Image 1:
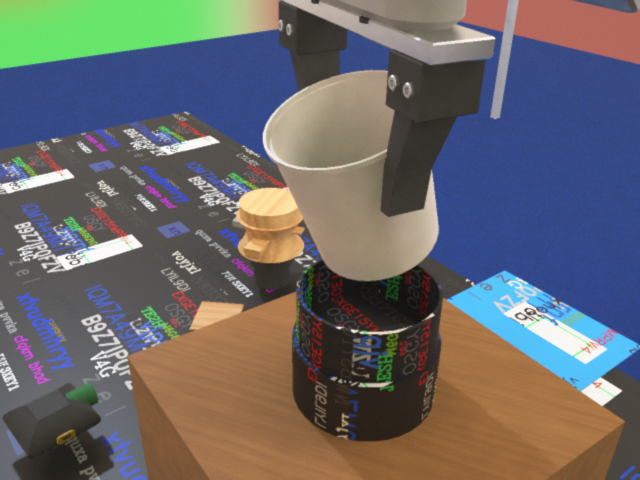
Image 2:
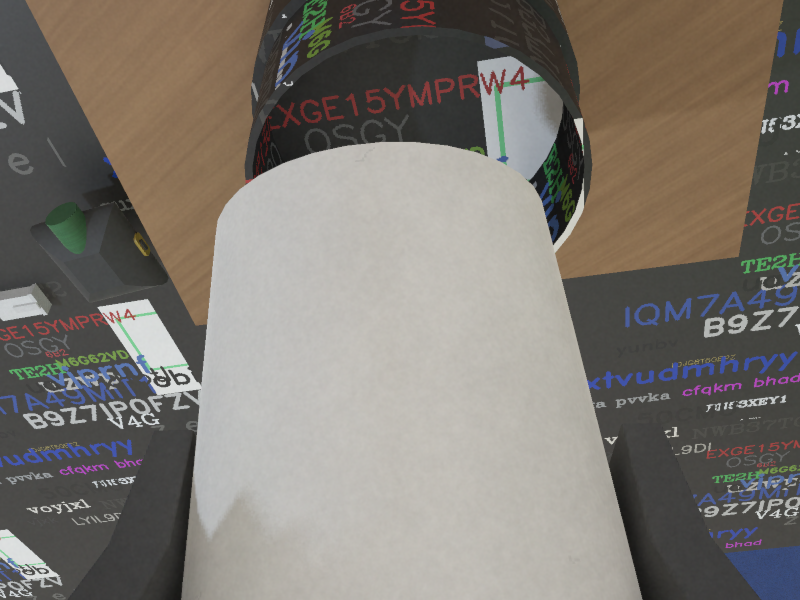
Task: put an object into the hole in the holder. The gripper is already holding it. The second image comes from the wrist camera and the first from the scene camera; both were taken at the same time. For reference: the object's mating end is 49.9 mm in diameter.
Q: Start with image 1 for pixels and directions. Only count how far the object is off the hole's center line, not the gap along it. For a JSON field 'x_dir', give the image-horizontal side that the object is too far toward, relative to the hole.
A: right

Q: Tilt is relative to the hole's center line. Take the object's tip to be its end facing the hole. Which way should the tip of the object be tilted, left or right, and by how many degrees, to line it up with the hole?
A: Left, 15 degrees

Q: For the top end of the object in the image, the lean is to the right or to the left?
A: left

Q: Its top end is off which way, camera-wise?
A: Toward the camera.

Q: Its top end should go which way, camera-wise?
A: Away from the camera.

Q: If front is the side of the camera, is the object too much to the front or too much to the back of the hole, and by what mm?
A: Too much to the back, 8.6 mm.

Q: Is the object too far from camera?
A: Yes
